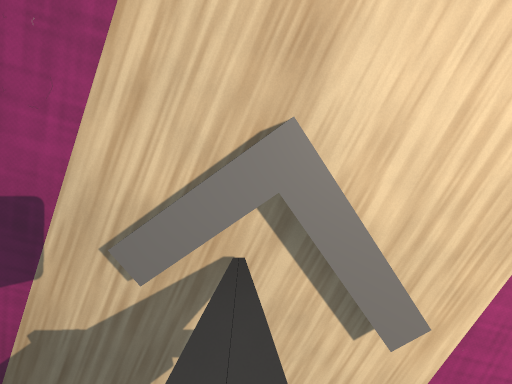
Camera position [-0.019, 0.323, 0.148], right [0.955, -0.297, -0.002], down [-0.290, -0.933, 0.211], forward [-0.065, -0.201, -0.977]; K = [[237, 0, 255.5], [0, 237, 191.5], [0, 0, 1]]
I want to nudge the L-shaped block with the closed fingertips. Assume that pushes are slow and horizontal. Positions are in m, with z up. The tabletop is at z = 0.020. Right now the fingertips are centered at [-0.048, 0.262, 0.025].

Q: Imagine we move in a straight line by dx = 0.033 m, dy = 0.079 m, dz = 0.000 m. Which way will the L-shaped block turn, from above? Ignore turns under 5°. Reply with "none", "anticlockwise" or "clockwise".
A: clockwise

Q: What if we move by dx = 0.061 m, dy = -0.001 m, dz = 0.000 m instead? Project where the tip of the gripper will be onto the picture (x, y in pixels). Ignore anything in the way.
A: [346, 233]

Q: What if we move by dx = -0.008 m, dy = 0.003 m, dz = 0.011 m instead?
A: [221, 272]

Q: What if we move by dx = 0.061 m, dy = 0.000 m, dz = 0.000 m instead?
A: [344, 231]
